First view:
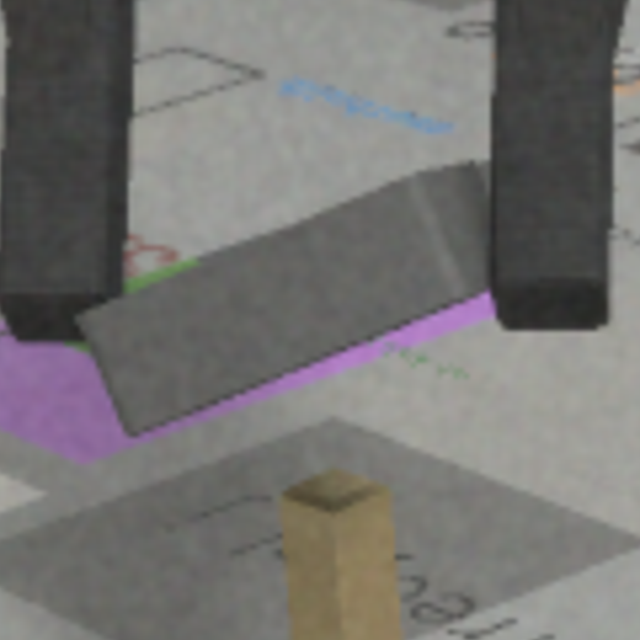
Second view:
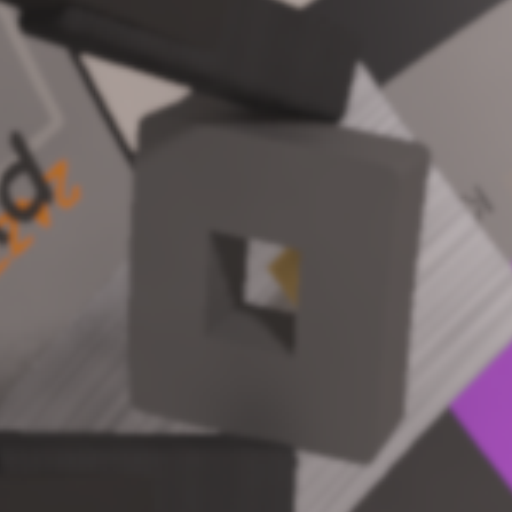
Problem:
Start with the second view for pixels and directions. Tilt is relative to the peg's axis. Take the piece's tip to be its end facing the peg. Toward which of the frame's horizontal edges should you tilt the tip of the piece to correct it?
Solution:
Toward the bottom edge
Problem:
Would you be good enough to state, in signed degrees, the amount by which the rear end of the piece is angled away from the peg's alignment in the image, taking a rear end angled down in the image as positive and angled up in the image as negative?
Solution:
+17°
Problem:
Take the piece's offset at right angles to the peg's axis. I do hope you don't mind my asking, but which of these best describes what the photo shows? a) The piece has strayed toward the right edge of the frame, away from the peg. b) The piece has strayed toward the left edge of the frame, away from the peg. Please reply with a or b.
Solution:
b
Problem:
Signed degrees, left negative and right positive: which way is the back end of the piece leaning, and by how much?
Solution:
-20°
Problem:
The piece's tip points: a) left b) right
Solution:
b
